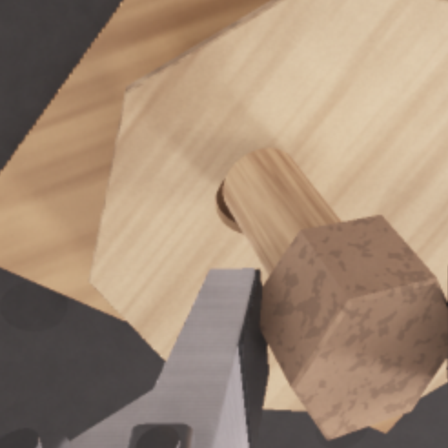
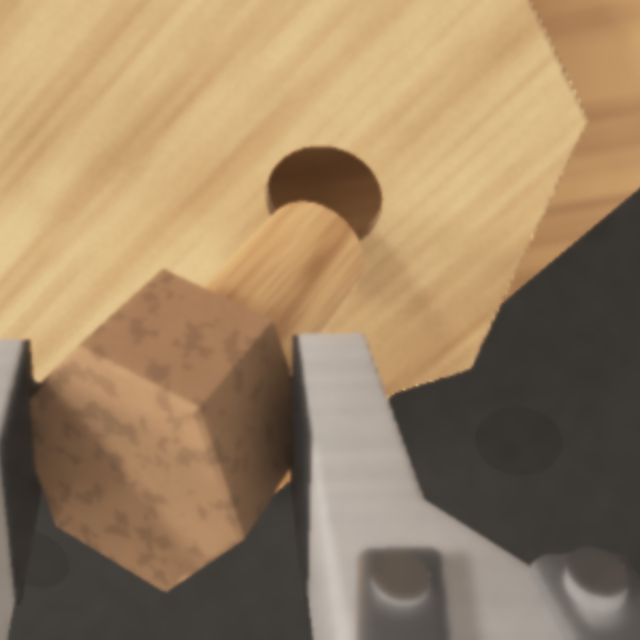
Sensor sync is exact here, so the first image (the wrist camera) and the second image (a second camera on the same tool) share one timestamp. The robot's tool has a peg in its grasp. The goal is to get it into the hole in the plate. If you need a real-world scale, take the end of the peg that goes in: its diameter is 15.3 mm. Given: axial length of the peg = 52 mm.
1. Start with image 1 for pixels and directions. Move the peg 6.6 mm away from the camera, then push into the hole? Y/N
No. Swing the peg's rear end 18° left, pivoting on its leading end. Then make that move, and slide it straight in.
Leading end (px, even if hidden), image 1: (257, 177)
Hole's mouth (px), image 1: (257, 200)
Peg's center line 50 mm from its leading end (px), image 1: (376, 351)
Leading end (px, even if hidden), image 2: (318, 245)
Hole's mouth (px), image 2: (323, 198)
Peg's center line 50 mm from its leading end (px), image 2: (131, 460)
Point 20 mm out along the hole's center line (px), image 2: (310, 276)
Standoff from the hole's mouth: 1.9 mm
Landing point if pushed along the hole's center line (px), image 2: (319, 238)
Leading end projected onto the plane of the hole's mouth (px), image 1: (256, 172)

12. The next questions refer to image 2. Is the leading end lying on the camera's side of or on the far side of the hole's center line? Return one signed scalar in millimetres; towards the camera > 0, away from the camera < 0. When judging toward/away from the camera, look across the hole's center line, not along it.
-6.6

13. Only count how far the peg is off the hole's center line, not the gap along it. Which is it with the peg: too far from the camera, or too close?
Too far from the camera, 6.6 mm.

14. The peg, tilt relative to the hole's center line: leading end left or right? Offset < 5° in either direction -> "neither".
Right

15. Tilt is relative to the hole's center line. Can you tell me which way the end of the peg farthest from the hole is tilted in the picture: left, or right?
Left
